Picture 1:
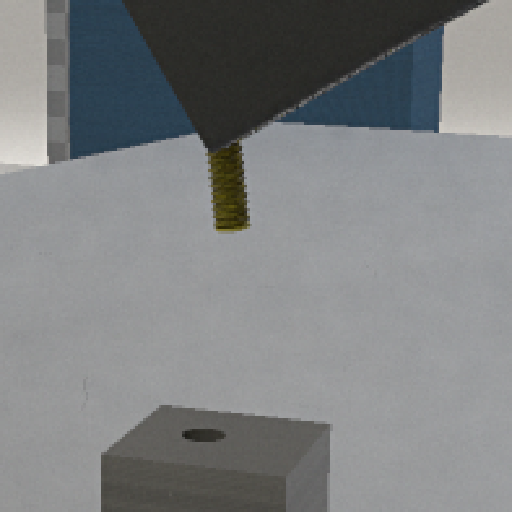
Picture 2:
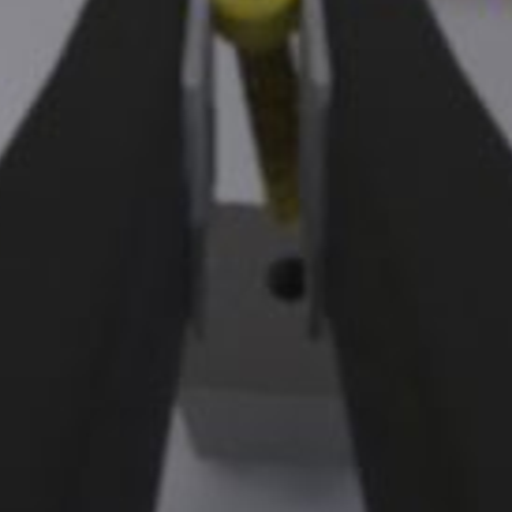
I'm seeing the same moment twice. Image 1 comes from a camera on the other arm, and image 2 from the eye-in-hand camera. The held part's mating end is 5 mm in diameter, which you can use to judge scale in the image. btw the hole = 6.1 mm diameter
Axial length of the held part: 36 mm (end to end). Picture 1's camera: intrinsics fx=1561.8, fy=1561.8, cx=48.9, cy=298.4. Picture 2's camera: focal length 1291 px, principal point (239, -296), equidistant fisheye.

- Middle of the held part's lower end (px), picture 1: (232, 228)
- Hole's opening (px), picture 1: (203, 435)
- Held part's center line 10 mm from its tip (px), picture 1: (224, 153)
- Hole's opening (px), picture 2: (290, 279)
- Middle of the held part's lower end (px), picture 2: (291, 206)
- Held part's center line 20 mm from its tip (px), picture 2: (271, 91)
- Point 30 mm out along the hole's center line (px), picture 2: (285, 170)
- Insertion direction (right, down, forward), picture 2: [0.05, 0.73, 0.68]
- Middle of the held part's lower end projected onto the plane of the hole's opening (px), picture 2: (295, 304)
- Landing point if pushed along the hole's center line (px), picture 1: (229, 436)
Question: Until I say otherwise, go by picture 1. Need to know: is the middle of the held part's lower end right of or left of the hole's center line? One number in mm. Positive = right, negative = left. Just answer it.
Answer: +3.4
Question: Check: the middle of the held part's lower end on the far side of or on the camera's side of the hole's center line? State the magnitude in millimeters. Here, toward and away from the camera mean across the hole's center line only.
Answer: 0.2 mm to the camera's side
